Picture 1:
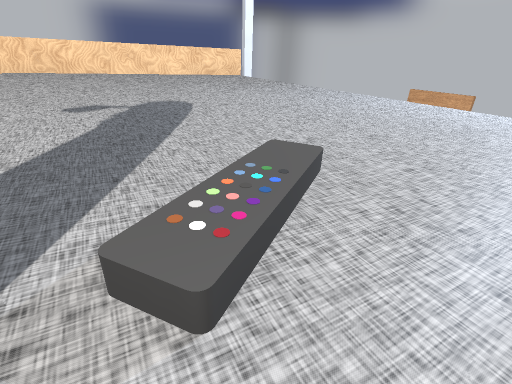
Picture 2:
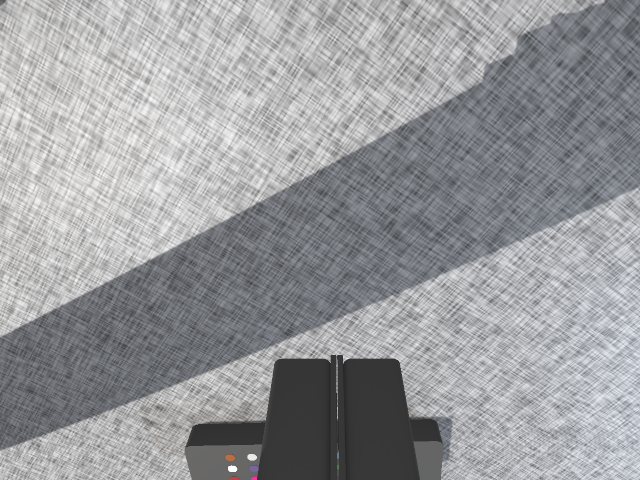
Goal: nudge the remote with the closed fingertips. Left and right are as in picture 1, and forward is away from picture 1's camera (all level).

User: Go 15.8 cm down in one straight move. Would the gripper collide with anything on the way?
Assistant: No
